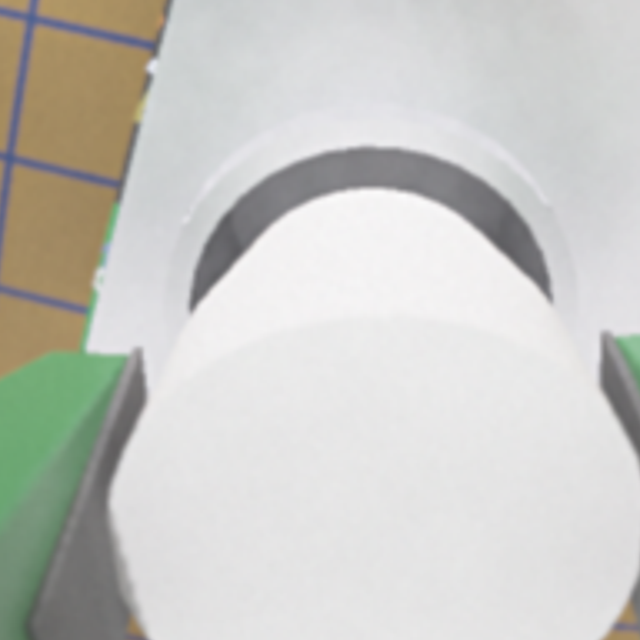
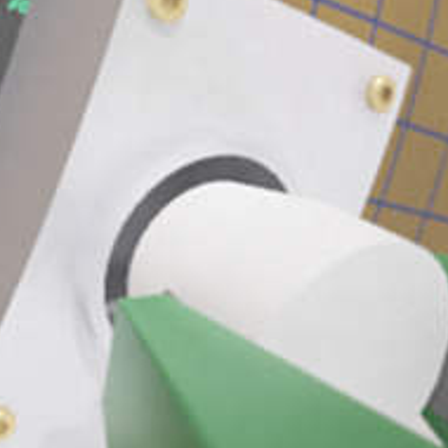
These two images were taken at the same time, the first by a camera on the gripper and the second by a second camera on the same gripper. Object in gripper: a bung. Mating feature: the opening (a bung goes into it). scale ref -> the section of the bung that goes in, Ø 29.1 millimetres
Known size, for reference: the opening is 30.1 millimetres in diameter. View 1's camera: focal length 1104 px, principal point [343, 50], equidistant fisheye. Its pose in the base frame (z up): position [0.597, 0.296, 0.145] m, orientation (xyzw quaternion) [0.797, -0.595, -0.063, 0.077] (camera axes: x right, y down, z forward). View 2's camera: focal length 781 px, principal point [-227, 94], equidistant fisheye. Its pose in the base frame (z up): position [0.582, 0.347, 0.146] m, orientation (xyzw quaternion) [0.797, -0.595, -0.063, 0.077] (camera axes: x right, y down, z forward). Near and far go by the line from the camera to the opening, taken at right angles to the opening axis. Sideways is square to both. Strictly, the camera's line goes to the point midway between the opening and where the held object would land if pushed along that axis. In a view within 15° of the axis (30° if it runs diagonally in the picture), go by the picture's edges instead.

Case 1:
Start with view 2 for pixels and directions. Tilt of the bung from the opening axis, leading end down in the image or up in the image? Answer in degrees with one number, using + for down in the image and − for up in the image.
0.0

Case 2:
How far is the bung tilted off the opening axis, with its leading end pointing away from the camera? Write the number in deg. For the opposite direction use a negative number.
0.0
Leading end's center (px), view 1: [371, 323]
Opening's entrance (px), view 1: [371, 320]
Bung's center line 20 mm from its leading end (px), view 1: [375, 453]
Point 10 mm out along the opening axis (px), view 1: [373, 378]
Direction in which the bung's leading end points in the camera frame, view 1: [0.01, -0.20, 0.98]
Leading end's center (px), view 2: [206, 267]
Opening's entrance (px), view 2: [206, 266]
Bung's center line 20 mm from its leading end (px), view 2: [288, 338]
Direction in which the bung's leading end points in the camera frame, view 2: [0.01, -0.20, 0.98]
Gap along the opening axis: 0 mm
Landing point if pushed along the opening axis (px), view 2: [205, 267]
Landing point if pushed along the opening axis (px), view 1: [371, 322]
